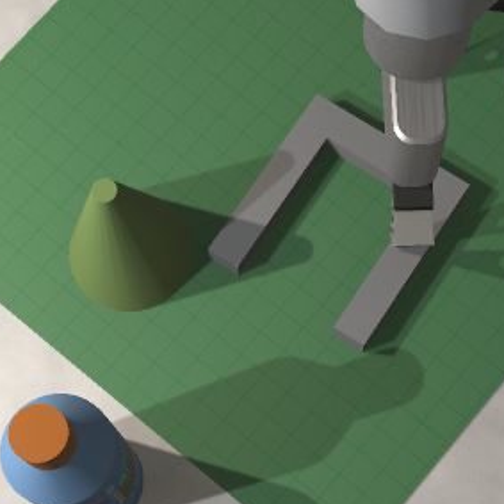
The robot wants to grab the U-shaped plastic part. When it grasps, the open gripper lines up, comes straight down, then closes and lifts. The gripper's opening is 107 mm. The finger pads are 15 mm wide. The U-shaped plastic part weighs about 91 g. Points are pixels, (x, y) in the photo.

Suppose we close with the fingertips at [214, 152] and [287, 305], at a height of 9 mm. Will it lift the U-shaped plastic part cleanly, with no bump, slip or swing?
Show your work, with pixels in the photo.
Way in: clear.
The fingers overlap it by 7 mm from their tips.
Width at the pads: 33 mm
Once gripped, the pads press on it head-on.
Weight: about 91 g
Center of mass: [349, 207], 61 mm horizontally from the middle of where it's gripped
The pads can hold that.
Answer: Yes
